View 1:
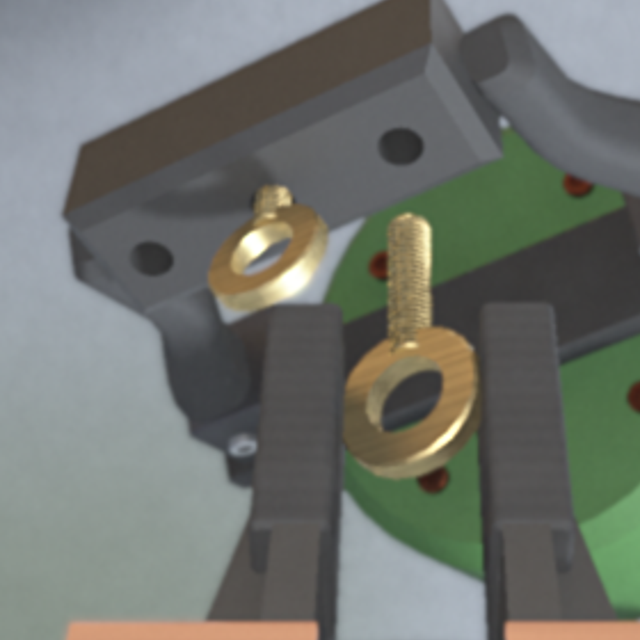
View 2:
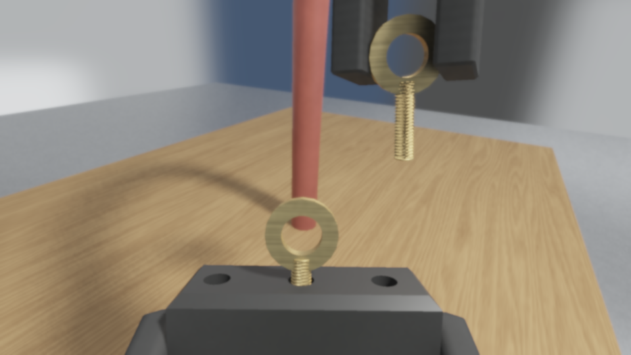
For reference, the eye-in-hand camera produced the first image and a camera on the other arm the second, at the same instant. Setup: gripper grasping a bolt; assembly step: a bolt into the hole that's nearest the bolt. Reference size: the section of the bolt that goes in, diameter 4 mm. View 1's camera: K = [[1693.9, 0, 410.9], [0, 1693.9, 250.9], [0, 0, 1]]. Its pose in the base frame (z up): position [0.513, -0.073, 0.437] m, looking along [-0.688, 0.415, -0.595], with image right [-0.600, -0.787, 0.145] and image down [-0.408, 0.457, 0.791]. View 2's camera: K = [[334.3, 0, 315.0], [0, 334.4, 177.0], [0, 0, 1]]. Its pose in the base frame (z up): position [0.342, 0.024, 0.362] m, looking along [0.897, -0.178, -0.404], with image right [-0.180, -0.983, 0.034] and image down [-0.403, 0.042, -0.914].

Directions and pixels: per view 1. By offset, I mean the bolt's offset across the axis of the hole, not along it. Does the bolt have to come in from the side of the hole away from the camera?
No
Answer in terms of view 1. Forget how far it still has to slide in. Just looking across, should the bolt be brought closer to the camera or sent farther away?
farther away
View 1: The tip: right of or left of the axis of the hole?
right
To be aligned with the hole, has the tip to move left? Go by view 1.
yes
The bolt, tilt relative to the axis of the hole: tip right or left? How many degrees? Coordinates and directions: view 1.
1.0° left
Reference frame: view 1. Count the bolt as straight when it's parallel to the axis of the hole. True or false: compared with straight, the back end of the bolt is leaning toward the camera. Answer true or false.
false
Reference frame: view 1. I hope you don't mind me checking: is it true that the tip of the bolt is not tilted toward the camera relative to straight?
No
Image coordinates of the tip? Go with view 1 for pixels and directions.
[408, 227]
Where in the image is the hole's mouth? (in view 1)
[400, 146]
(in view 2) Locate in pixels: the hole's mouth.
[384, 281]
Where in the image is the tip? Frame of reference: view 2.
[403, 158]
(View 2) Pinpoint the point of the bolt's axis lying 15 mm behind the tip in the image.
[405, 83]
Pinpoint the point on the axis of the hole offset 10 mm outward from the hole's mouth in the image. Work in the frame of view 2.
[386, 231]
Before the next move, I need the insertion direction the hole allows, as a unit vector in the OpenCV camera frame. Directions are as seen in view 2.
[-0.02, 0.99, 0.12]
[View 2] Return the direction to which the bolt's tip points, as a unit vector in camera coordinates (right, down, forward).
[0.06, 0.95, 0.31]
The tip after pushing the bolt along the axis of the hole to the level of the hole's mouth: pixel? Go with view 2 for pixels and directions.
[397, 269]
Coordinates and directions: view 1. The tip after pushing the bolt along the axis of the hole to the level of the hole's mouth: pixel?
[408, 91]
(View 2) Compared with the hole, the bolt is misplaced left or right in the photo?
Right
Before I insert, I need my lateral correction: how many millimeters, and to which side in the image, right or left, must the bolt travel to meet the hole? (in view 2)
2.5 mm, left
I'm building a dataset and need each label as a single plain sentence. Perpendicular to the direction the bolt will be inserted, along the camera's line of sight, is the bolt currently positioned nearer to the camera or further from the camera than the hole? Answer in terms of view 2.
It is positioned further from the camera.
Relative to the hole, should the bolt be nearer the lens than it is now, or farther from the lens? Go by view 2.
Nearer
